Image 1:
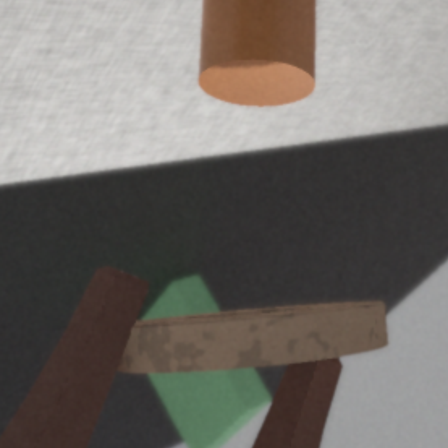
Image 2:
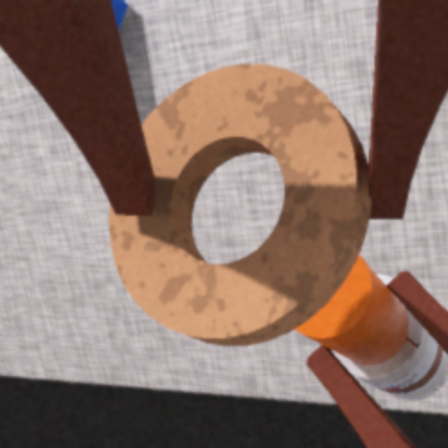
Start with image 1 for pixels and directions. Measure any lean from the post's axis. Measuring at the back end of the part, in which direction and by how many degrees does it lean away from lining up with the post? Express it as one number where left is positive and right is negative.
-6°

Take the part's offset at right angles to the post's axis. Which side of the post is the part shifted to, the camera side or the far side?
The far side, 6 mm.

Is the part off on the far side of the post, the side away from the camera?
Yes

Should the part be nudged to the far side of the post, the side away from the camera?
No

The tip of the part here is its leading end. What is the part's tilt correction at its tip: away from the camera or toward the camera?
The tip needs 10° away from the camera.

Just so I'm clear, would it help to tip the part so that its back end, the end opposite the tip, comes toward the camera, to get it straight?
Yes
